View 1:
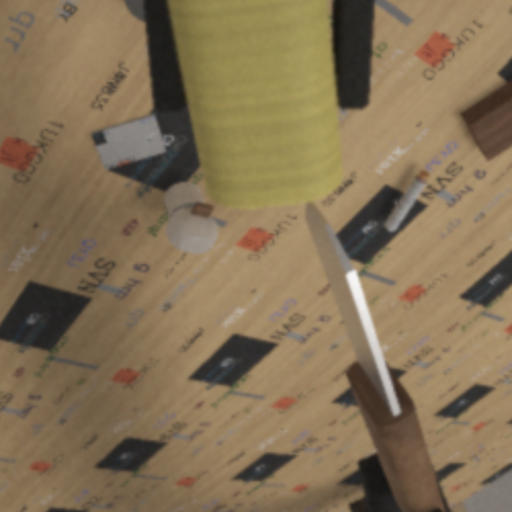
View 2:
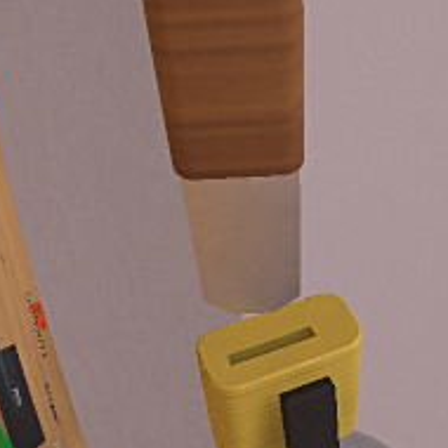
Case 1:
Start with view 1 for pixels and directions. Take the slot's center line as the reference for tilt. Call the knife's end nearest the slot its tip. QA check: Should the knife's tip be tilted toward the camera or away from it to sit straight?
The tip should be tilted 3° away from the camera.
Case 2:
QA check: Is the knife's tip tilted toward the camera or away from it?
The tip is tilted 3° toward the camera.
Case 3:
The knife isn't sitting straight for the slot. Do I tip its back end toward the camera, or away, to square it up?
Toward
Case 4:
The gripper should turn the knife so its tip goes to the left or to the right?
So the tip goes to the right.
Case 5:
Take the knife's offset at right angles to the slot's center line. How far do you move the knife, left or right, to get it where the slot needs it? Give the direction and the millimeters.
4.2 mm left
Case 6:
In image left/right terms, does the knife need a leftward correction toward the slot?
Yes
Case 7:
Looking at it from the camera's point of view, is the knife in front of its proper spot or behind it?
behind
